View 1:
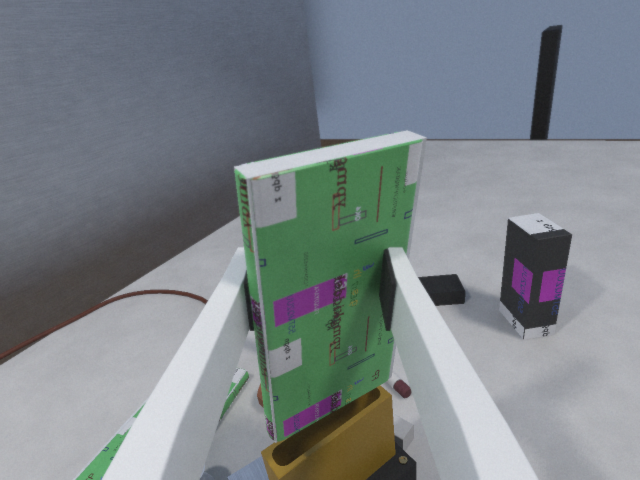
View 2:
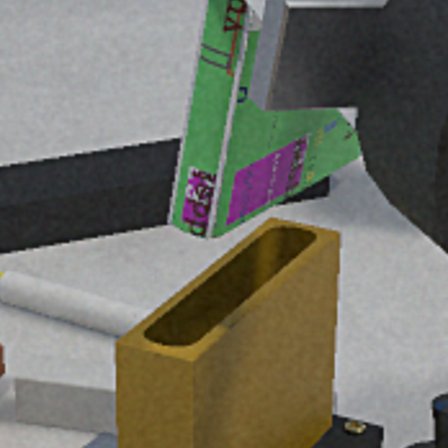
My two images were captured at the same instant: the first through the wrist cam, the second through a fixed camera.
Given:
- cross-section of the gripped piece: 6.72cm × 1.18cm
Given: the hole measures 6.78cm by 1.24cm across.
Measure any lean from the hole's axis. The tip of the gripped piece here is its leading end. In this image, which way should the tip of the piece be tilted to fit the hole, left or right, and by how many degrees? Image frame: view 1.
Right, 6 degrees

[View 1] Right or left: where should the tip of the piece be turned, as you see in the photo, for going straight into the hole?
right

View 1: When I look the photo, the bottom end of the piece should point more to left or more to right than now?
right

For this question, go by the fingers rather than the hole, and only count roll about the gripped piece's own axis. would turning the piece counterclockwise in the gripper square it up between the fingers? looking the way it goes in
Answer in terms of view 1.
no

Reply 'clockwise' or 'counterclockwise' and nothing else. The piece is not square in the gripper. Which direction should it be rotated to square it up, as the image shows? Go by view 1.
clockwise

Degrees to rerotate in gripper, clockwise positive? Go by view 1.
+32°

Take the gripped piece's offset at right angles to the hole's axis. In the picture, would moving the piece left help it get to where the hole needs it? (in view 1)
Yes

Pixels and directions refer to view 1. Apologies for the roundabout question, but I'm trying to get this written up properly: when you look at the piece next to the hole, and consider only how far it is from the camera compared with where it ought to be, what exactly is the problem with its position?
It's too close to the camera

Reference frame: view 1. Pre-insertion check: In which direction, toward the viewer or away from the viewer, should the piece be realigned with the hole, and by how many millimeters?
Away from the viewer, 8.5 mm

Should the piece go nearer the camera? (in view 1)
No

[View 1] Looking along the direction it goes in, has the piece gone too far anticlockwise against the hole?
No

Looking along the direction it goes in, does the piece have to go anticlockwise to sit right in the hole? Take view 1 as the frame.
Yes

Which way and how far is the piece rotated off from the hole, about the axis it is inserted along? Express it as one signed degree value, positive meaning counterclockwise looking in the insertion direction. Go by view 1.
-4°

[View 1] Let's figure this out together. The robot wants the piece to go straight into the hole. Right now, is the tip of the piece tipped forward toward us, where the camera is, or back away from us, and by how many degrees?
Back away from us, 6 degrees.
